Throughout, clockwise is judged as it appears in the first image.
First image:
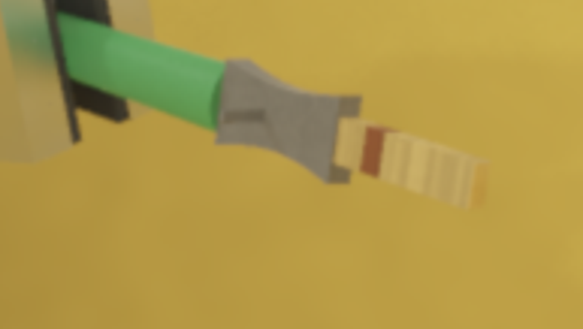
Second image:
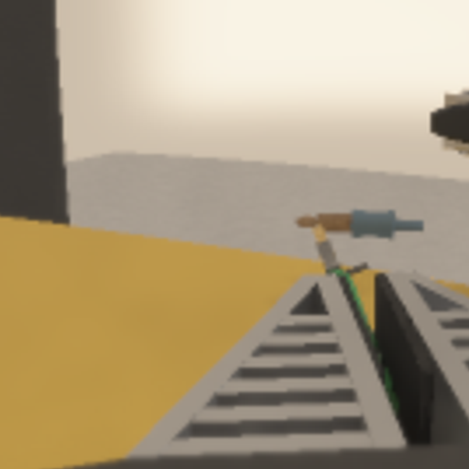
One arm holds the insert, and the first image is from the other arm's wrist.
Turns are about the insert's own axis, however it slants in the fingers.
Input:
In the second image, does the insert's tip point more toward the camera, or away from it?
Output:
away
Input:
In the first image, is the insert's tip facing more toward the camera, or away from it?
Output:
toward
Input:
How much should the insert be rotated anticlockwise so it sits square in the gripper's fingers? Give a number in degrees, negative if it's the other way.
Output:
+20.7
